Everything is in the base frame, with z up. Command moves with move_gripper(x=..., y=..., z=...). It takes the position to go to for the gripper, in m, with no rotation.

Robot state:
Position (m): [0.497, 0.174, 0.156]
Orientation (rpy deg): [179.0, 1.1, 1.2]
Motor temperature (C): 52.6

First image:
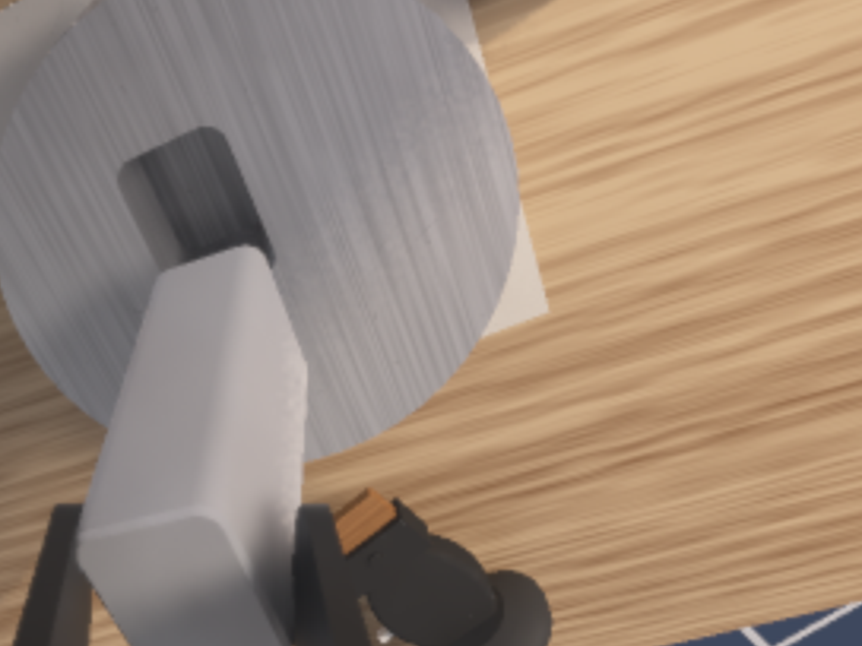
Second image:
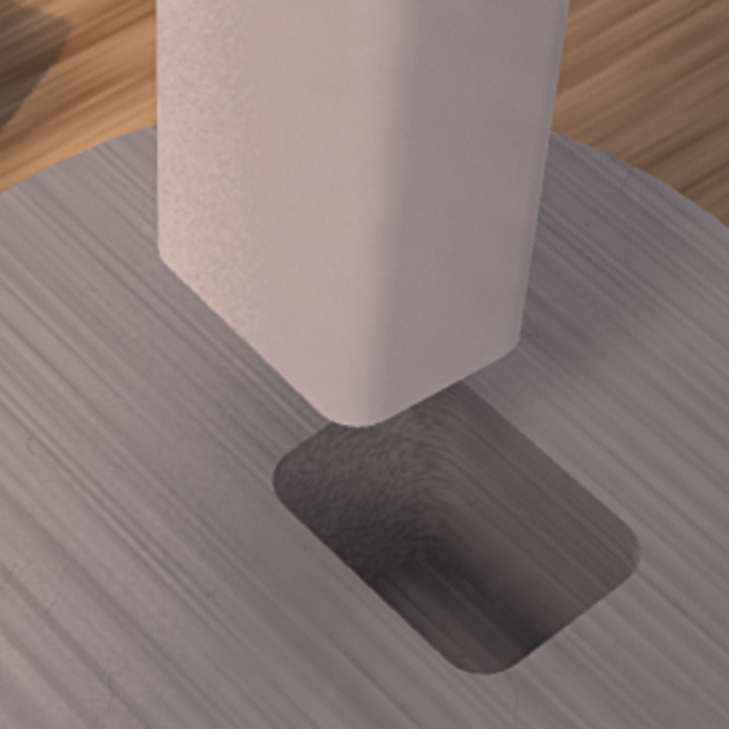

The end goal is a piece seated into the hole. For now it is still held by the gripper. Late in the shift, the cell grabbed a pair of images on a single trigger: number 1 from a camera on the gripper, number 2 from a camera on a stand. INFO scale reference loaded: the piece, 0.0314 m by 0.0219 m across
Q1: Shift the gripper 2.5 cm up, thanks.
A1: move_gripper(x=0.497, y=0.174, z=0.181)
